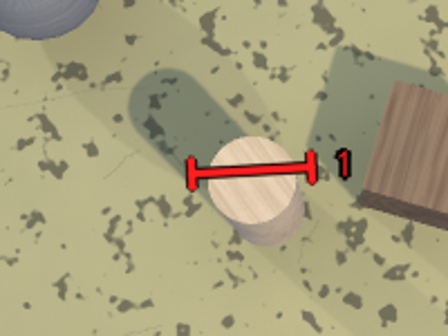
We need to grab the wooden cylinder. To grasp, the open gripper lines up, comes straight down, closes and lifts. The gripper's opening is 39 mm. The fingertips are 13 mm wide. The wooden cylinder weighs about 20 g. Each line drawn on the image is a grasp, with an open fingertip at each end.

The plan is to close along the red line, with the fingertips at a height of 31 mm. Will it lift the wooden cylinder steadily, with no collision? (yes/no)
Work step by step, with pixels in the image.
Open fingertips: [191, 173] and [311, 167]
Way in: clear.
The fingers overlap it by 32 mm from their tips.
Width at the pads: 25 mm
Once gripped, the pads press on it about 10° from head-on.
Weight: about 20 g
Center of mass: [260, 196], 9 mm horizontally from the middle of where it's gripped
The pads can hold that.
Answer: yes
